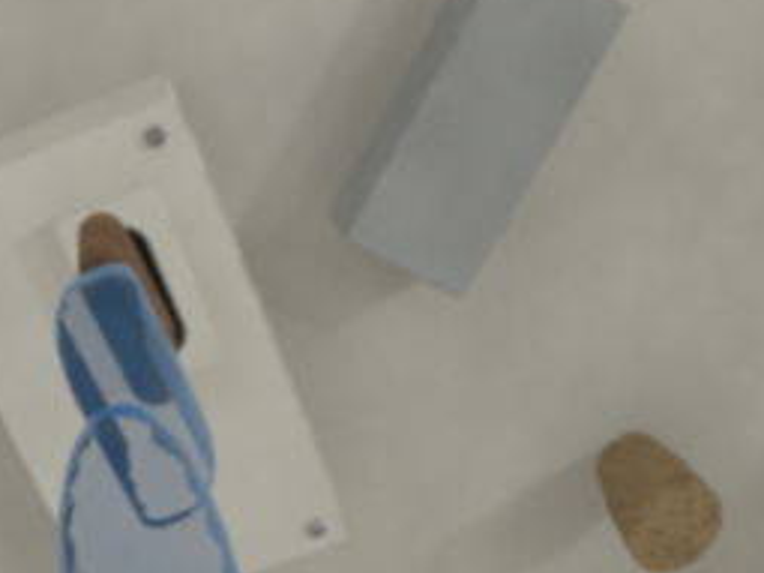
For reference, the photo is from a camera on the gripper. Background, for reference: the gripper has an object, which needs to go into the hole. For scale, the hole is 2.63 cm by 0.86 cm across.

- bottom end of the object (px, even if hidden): (124,268)
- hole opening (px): (141,294)
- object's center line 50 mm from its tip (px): (138,412)
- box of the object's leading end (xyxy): [89, 217, 158, 318]
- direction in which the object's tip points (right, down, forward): [0.00, -0.33, 0.94]
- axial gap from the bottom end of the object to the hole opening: 24.6 mm
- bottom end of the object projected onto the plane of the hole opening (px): (123,221)

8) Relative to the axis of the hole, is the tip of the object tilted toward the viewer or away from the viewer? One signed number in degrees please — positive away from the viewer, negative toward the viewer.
-1

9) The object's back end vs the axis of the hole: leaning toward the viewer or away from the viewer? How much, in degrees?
away, 1 degree

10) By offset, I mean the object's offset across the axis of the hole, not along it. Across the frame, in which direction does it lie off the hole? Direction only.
left

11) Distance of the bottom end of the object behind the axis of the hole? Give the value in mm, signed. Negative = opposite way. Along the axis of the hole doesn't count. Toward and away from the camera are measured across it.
-14.4

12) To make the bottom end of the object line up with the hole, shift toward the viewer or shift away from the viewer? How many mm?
away, 14.4 mm

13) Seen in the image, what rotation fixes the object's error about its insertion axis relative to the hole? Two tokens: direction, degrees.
clockwise 2

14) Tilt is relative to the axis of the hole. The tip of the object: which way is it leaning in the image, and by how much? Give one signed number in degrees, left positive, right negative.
2°

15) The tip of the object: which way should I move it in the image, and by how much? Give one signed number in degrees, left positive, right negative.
-2°
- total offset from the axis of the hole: 14.7 mm
